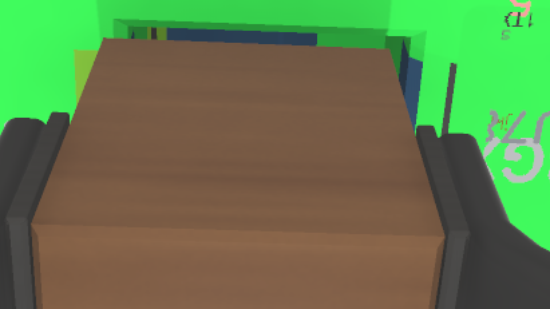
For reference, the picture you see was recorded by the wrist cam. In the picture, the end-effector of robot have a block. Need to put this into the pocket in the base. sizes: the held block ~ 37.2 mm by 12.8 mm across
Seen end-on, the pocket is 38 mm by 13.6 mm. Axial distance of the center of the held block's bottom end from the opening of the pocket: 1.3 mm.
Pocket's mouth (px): (268, 82)
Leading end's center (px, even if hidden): (245, 85)
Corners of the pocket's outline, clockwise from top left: (126, 31), (413, 41), (403, 131), (128, 122)
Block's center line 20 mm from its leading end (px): (242, 161)
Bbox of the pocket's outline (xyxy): [126, 31, 413, 131]
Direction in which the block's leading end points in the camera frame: [-0.03, -0.41, 0.91]
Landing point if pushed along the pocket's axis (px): (246, 80)
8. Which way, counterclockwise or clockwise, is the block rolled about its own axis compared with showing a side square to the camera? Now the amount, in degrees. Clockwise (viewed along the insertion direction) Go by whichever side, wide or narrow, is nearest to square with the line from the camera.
0°
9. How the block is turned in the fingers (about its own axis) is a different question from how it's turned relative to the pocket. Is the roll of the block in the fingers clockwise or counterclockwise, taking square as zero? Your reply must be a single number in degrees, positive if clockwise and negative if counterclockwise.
0
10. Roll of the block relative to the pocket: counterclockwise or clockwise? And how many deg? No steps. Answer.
0°
